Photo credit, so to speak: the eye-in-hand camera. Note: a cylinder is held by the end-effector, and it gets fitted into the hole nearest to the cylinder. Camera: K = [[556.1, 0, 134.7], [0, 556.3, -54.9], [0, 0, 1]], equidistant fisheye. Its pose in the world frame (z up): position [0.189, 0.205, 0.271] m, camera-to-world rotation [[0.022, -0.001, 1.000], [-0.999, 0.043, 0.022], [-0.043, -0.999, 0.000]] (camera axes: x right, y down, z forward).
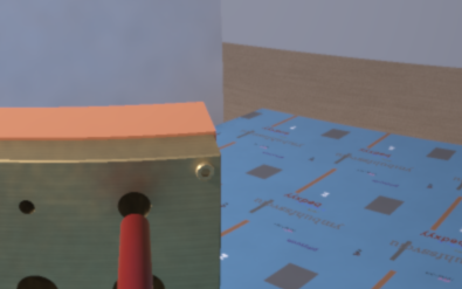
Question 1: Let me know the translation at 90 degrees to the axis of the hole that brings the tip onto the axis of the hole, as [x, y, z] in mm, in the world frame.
[0.0, 0.1, 2.8]
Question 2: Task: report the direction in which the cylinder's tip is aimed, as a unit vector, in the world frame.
[1.00, 0.02, 0.00]
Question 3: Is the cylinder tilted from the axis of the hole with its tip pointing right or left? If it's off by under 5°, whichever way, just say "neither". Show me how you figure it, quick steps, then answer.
Tip at (135, 225)
30 mm back along its center line: (135, 275)
If it were straight, that would be at (135, 275)
The difference has a component of 0.0 px left
At about 3.65 px/mm, that's 0.0 / 3.65 = 0.0 mm
Its back end leans asin(0.0 / 30) = 0° that way
Final answer: neither
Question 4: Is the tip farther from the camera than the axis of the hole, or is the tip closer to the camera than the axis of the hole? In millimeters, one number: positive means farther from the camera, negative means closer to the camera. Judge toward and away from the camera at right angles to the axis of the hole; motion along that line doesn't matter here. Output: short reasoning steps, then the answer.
Tip at (135, 225), hole at (134, 206)
Gap along the axis ≈ 8.7 mm
Pushed straight in, it lands at (135, 213)
Its miss has a component of 7.1 px farther from the camera
Scale that way ≈ 2.55 px/mm
Offset = 7.1 / 2.55 = 2.8 mm
Final answer: 2.8
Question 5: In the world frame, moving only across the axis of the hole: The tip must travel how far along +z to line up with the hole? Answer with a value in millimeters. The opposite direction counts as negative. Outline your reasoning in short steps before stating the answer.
Move right ≈ -0.3 mm, along [0.02, -1.00, -0.04]
Move farther from the camera ≈ -2.8 mm, along [0.00, 0.04, -1.00]
z: -0.3 × -0.04 + -2.8 × -1.0 = 2.8 mm
Final answer: 2.8
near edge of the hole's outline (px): (134, 191)
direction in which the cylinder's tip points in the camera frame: [0.00, 0.00, 1.00]
